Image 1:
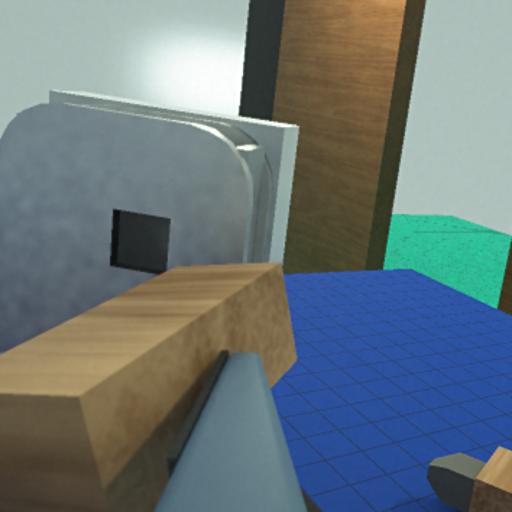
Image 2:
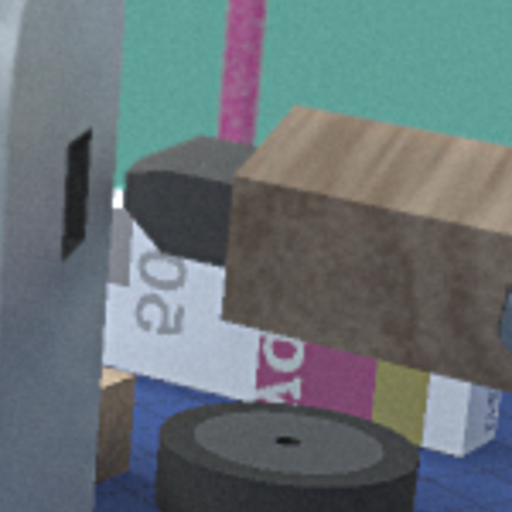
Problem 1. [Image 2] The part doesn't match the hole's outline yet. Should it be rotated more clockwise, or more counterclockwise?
It should be rotated more clockwise.

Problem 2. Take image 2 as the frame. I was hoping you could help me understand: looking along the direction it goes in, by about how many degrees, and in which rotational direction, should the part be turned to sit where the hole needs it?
15° clockwise

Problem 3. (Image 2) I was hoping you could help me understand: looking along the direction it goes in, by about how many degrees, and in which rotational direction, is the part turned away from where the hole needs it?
15° counterclockwise

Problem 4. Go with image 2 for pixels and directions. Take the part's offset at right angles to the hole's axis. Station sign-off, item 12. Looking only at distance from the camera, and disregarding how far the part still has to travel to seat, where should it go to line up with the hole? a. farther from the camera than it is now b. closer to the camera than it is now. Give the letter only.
b

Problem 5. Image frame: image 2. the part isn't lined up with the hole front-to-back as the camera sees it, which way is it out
back, away from the camera

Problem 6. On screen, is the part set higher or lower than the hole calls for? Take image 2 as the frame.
higher

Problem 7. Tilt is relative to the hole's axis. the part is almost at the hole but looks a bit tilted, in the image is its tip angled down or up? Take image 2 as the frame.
its tip is angled up.

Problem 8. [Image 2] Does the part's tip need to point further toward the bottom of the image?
Yes

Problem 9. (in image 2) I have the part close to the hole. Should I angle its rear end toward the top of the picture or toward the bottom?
Top

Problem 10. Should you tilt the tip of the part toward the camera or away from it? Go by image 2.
toward

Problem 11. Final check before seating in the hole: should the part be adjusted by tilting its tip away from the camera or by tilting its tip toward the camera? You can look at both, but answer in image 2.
It should be adjusted by tilting its tip 10° toward the camera.

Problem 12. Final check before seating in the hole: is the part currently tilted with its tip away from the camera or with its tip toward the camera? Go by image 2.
It is tilted with its tip 10° away from the camera.

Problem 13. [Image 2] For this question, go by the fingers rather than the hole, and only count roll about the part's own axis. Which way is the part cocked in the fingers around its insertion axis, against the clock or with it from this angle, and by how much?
Against the clock, 7°

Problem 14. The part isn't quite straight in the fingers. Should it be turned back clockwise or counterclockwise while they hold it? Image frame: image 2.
It should be turned back clockwise, 7 degrees.

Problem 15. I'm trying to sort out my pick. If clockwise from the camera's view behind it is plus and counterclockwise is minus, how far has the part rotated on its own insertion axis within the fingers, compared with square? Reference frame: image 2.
-7°
